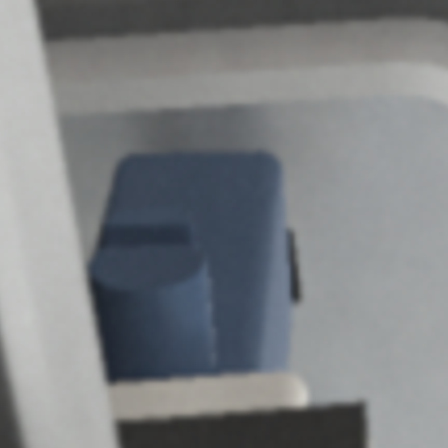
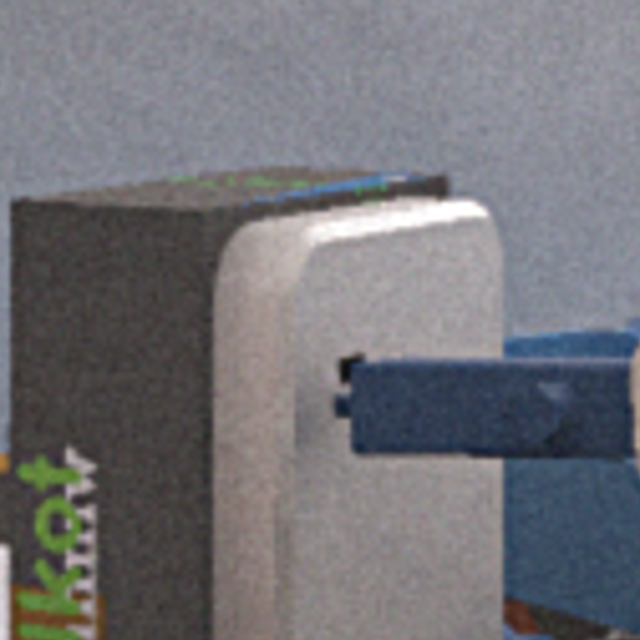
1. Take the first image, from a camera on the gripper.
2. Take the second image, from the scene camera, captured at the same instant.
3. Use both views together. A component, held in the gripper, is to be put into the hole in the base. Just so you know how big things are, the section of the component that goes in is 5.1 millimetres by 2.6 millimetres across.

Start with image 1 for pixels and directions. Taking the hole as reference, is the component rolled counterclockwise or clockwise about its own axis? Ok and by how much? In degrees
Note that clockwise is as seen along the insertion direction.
clockwise, 4°
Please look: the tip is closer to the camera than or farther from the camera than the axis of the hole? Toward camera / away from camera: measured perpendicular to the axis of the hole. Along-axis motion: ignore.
closer
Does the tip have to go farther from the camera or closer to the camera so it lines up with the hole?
farther
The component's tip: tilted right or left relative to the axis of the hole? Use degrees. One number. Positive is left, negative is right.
+4
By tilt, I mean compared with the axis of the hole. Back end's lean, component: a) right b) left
a
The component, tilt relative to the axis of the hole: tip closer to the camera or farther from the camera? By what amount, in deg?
closer, 1°
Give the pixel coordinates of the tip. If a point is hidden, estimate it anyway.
[211, 213]
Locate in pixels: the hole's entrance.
[274, 267]
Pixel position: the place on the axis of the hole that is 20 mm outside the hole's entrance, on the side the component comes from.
[236, 412]
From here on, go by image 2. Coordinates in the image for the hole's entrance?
[351, 369]
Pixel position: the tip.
[343, 404]
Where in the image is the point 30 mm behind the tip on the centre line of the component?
[574, 407]
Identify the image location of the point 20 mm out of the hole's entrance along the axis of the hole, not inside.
[498, 381]
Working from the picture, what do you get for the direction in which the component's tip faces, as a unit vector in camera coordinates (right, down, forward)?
[-0.88, 0.10, 0.46]
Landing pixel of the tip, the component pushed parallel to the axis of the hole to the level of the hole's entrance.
[326, 403]
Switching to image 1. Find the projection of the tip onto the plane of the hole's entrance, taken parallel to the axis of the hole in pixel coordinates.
[216, 198]
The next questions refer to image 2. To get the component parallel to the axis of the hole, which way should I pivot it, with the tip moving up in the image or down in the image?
up
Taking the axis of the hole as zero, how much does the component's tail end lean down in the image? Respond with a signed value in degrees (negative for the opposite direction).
-4
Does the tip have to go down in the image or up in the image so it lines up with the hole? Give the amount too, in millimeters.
up, 4.0 mm
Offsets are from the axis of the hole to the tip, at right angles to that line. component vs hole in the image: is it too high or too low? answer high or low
low
